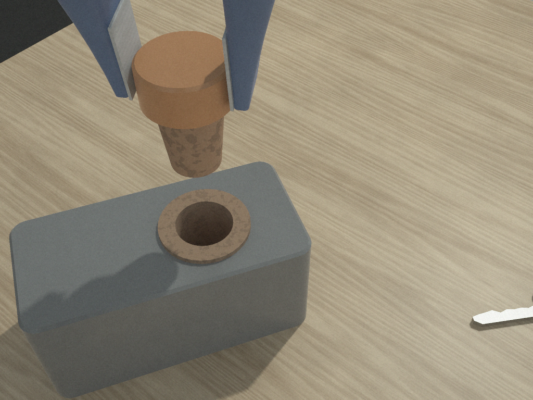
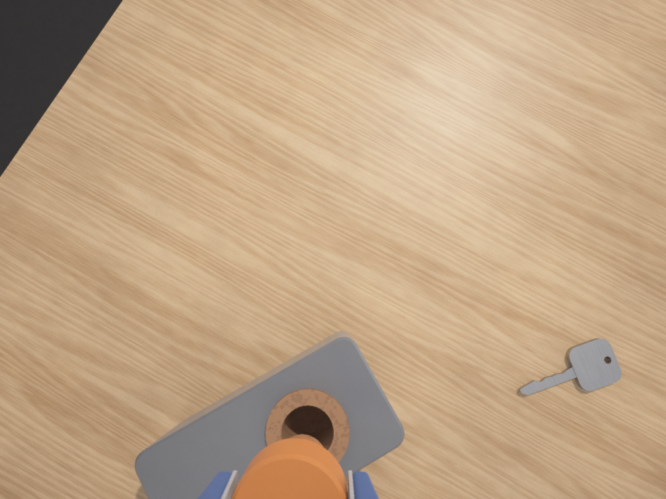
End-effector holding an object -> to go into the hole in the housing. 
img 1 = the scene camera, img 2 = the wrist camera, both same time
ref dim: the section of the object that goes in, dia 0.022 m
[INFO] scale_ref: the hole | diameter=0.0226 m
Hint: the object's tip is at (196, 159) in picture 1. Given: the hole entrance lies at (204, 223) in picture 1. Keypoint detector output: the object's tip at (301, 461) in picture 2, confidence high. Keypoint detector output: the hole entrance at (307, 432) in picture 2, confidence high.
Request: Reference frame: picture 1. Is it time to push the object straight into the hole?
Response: Yes. It's lined up and straight, so push it straight in.

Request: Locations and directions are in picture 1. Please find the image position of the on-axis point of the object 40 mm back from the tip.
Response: (183, 64)

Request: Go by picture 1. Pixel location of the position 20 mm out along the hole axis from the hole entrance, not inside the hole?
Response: (199, 188)

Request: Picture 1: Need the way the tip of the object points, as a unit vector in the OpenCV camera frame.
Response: [0.01, 0.67, 0.74]

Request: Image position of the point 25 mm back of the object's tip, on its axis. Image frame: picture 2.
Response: (294, 491)

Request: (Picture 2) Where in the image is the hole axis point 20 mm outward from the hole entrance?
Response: (304, 447)

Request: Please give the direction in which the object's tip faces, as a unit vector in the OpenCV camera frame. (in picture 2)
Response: [0.01, 0.14, 0.99]

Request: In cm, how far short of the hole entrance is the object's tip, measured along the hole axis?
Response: 3.5 cm

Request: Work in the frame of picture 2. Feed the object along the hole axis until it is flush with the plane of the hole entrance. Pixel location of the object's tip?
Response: (307, 432)

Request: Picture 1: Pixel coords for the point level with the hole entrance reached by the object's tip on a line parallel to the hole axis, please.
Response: (204, 222)
